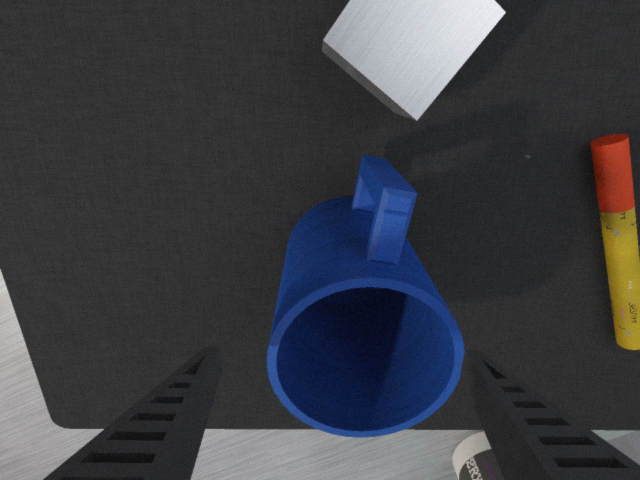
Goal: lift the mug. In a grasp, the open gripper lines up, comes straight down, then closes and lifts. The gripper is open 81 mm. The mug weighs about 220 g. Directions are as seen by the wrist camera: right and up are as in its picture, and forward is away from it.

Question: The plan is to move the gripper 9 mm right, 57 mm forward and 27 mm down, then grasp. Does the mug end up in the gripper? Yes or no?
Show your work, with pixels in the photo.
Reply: Open fingertips: (269, 377) and (436, 380)
Their height above the table: 70 mm
Way in: clear.
The fingers overlap it by 32 mm from their tips.
They meet a corner or a slope.
That's too steep for friction to hold.
Answer: No

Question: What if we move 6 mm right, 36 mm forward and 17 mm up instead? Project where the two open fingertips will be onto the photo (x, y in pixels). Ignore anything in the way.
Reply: (256, 292) and (445, 295)

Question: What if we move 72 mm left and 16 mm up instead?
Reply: (4, 309) and (248, 313)
